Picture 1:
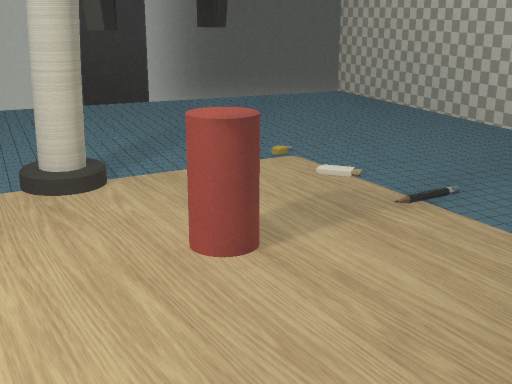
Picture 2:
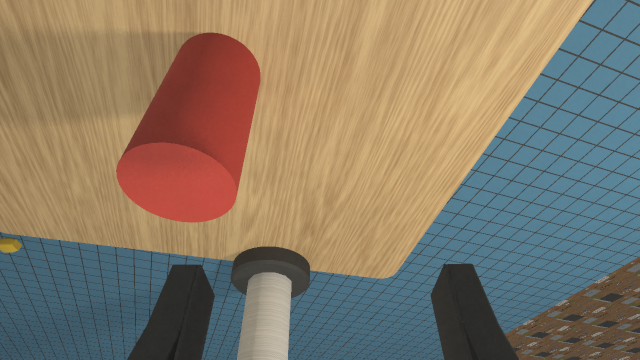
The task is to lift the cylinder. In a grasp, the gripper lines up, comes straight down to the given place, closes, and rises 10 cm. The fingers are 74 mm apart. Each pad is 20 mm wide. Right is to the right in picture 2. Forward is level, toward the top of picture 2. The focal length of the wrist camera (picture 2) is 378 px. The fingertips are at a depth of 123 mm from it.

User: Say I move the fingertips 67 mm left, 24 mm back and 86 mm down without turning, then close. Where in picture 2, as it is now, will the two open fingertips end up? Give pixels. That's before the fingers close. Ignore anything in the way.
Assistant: (124, 156) and (264, 155)

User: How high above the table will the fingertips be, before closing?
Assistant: 86 mm

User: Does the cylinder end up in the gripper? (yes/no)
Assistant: yes

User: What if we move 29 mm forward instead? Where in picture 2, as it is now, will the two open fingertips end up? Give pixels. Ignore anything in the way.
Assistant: (185, 226) and (460, 225)

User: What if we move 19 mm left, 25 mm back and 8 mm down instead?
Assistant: (177, 294) and (368, 294)

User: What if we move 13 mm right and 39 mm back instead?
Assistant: (261, 330) and (446, 329)

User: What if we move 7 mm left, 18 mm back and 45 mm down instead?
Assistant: (223, 208) and (390, 208)
